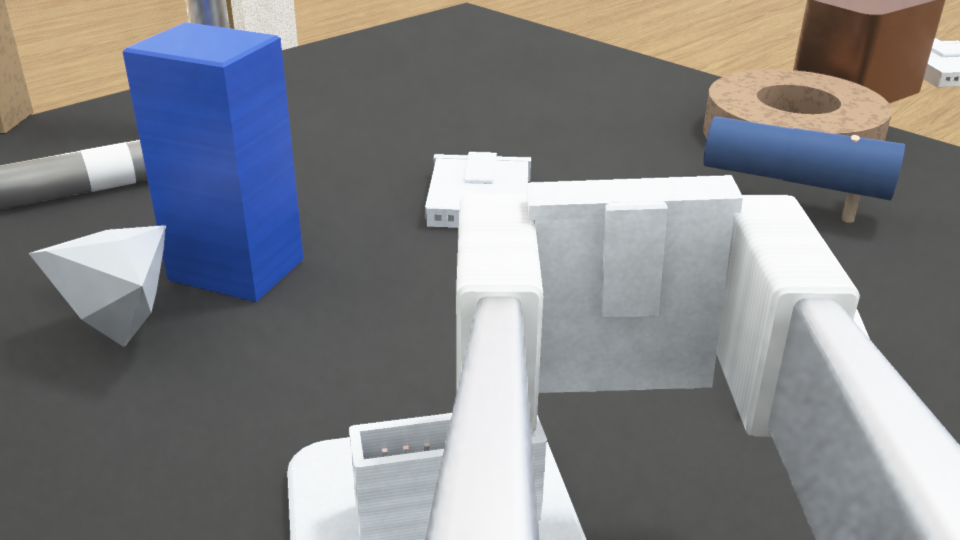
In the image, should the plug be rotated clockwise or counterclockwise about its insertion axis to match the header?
counterclockwise
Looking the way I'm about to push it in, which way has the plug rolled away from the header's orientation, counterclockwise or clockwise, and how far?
Clockwise, 12°.
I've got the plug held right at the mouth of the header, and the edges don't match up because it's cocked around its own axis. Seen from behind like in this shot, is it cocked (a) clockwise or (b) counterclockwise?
a
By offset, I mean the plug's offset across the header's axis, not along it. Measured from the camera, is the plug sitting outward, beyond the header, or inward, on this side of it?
Outward
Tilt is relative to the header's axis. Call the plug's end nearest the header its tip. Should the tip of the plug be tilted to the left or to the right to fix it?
The tip should be tilted to the left.
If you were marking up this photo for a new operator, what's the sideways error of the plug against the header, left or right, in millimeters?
Right, 23.9 mm
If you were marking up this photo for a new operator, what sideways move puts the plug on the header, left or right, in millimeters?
Left, 23.9 mm
